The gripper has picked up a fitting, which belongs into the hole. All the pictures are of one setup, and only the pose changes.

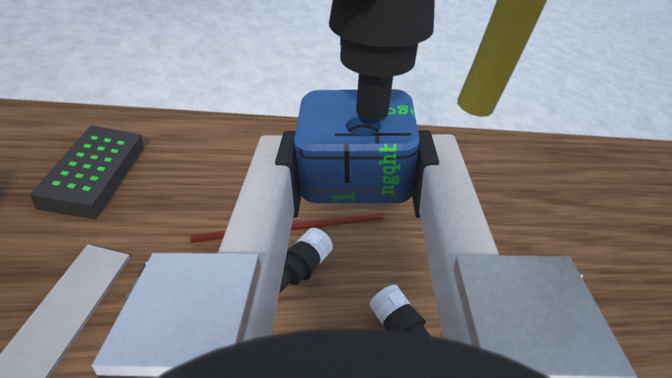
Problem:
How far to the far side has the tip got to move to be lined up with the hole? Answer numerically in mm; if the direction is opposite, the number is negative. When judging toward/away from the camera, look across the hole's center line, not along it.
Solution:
-4
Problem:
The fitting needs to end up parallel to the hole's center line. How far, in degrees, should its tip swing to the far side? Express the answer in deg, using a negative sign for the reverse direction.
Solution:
1
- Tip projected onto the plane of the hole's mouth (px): (372, 116)

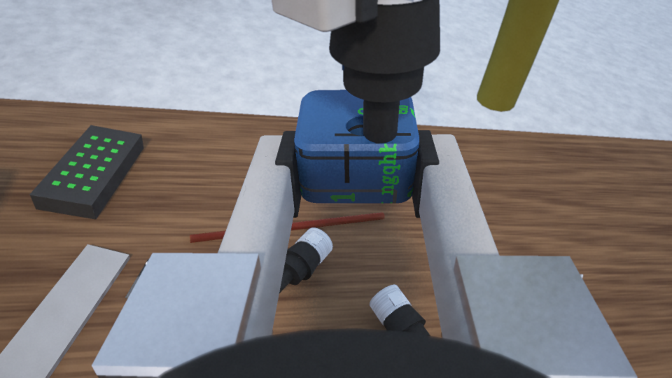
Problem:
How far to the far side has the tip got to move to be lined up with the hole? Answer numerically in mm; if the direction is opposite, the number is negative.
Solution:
4
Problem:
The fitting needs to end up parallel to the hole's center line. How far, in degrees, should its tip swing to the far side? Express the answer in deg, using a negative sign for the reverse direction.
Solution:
0
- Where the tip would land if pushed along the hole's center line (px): (380, 133)

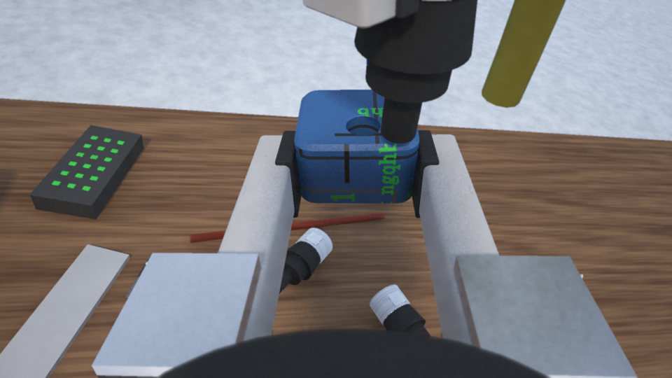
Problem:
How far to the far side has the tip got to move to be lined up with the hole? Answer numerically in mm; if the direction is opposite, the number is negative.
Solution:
8
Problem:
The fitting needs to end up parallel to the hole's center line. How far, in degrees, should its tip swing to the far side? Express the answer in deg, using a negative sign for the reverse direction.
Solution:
-2
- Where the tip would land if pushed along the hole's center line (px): (397, 142)

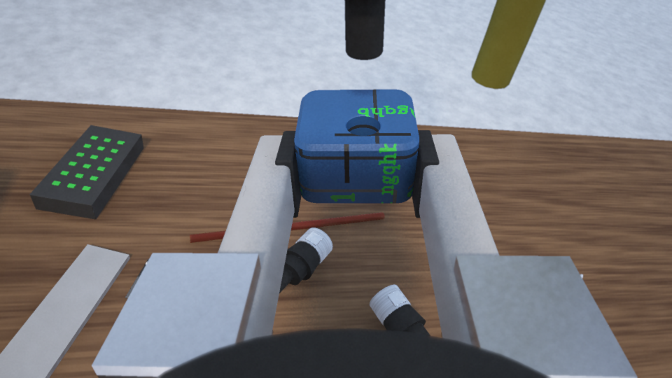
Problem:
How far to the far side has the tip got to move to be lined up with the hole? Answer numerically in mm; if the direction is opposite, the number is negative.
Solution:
0
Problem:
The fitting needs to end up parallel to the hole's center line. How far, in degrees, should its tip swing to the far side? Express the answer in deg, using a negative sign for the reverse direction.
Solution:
0
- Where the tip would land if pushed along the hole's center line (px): (363, 125)

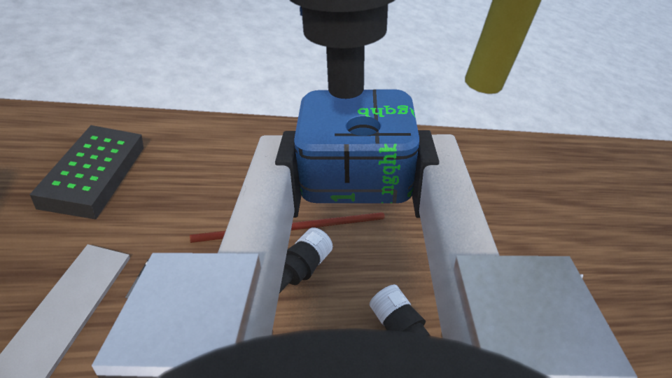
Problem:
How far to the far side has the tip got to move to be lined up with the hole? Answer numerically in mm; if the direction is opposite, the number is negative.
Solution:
2
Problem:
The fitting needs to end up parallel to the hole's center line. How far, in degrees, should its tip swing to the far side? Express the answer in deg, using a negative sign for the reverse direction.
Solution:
0
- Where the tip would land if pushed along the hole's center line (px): (346, 129)

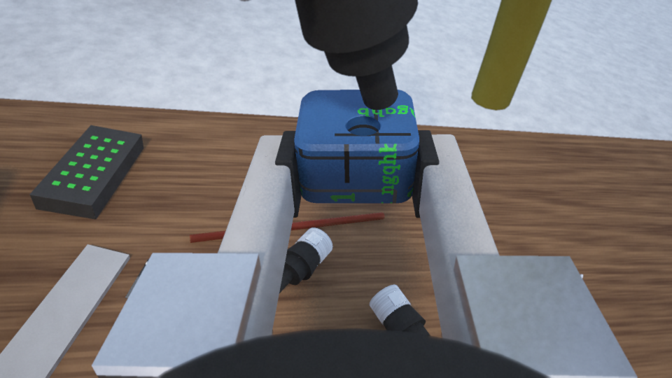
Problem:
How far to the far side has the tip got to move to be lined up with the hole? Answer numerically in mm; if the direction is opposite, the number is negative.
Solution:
2
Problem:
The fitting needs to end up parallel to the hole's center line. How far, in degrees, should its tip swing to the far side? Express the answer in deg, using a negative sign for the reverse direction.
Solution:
-11
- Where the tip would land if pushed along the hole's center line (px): (379, 129)

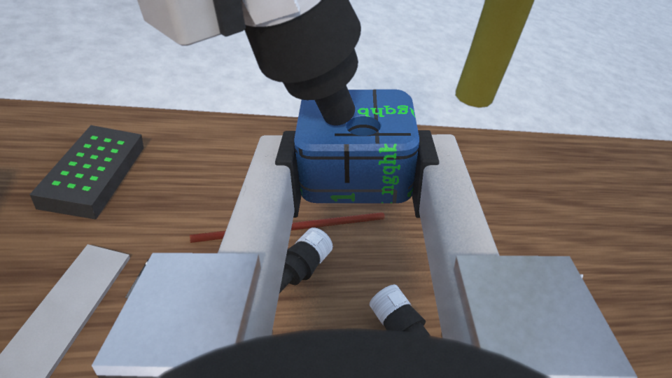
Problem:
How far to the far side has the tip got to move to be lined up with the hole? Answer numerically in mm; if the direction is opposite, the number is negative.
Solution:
-2
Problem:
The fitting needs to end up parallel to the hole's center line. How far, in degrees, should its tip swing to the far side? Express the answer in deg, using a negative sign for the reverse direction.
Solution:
-13
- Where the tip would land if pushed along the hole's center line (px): (340, 122)

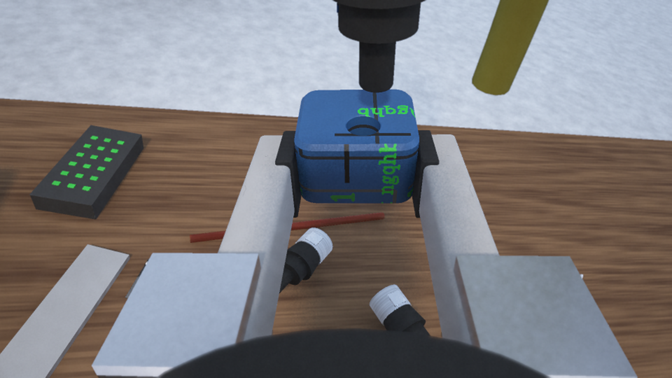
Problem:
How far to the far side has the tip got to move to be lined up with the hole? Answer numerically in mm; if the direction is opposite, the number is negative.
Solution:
-4
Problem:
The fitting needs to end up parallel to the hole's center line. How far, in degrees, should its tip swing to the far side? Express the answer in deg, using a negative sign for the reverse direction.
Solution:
0
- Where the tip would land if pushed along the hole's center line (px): (374, 117)
